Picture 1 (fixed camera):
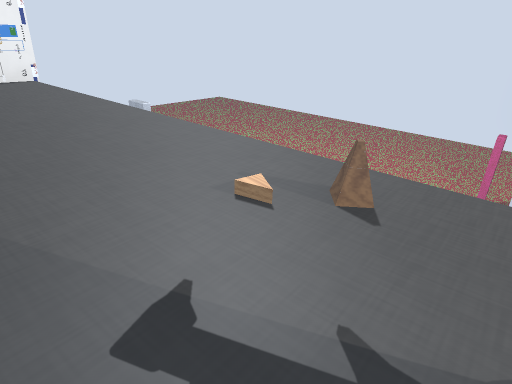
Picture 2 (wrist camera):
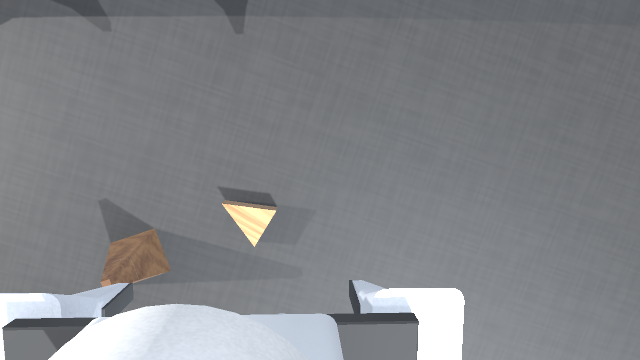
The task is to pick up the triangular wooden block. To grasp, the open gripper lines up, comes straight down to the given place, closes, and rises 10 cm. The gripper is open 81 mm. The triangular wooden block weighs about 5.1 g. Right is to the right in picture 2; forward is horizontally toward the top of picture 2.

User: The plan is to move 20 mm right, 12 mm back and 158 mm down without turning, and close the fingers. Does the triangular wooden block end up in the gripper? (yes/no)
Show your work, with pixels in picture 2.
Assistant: Open fingertips: [244, 224] and [351, 224]
Their height above the table: 7 mm
Way in: a finger hits the triangular wooden block at [242, 223].
Answer: no

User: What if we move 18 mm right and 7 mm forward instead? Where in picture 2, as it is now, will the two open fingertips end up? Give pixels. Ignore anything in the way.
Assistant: [182, 272] and [396, 269]

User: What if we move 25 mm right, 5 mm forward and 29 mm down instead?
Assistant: [215, 252] and [395, 251]

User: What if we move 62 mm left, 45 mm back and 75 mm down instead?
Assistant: [77, 318] and [223, 316]

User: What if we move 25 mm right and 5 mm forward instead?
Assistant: [200, 277] and [413, 274]
